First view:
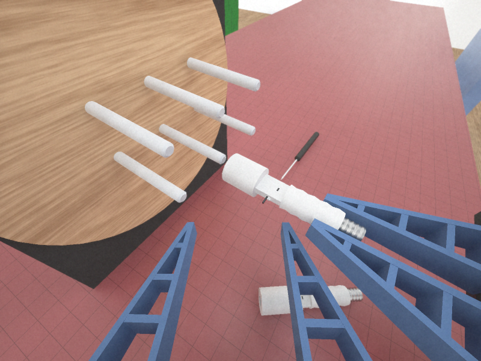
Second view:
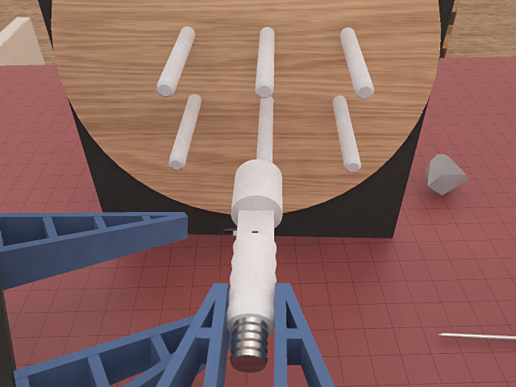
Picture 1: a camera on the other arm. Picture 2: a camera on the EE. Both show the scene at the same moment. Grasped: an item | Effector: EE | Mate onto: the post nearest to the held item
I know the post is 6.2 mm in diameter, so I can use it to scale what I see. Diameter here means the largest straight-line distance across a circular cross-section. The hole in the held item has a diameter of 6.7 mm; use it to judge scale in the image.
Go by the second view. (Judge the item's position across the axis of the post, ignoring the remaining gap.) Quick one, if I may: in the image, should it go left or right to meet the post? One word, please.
right
